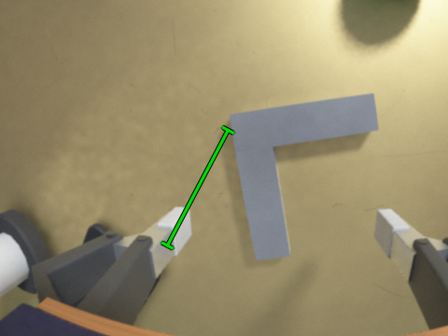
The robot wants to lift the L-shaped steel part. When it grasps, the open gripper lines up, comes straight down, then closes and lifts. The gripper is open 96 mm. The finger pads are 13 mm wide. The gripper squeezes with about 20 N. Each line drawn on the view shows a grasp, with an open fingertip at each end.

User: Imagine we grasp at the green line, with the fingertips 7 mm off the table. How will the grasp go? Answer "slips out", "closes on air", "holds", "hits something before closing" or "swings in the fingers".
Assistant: hits something before closing
